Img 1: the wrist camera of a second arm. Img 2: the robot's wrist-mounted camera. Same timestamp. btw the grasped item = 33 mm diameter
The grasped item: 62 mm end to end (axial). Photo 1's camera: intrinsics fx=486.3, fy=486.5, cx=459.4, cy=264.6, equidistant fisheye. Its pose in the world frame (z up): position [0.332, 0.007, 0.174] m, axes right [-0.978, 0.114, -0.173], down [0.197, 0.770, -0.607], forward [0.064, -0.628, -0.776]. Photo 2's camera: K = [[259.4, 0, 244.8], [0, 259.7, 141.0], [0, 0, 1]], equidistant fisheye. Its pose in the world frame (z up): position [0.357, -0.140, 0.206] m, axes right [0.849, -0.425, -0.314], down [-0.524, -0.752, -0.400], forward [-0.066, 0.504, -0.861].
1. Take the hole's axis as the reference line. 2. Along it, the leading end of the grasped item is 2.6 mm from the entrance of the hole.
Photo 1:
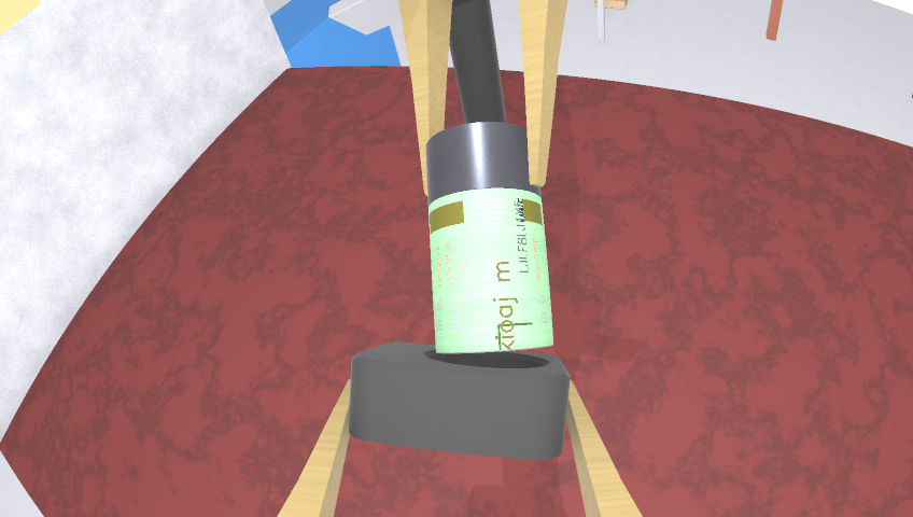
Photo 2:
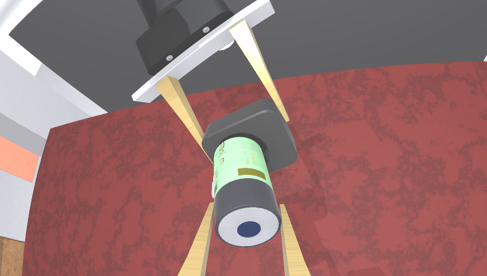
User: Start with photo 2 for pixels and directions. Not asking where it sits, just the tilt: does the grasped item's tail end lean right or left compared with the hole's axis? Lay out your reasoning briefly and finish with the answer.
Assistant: Tip at (238, 157)
50 mm back along its center line: (246, 212)
If it were straight, that would be at (230, 212)
The difference has a component of 15.4 px right
At about 1.93 px/mm, that's 15.4 / 1.93 = 8.0 mm
Its tail end leans asin(8.0 / 50) = 9° that way, so its tip points left
Answer: Right
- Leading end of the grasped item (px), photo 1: (495, 350)
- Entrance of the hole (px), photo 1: (486, 357)
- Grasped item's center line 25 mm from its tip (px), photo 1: (489, 261)
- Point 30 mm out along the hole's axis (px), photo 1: (493, 252)
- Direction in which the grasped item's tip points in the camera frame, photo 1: [0.06, 0.99, -0.15]
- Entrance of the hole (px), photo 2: (242, 156)
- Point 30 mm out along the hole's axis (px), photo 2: (239, 184)
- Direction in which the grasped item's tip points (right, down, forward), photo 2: [-0.10, -0.51, 0.85]
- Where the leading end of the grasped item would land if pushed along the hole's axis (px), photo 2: (238, 155)
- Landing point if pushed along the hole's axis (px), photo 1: (494, 359)
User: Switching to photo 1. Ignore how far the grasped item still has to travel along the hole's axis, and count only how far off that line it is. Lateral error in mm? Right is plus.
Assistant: 2.2 mm
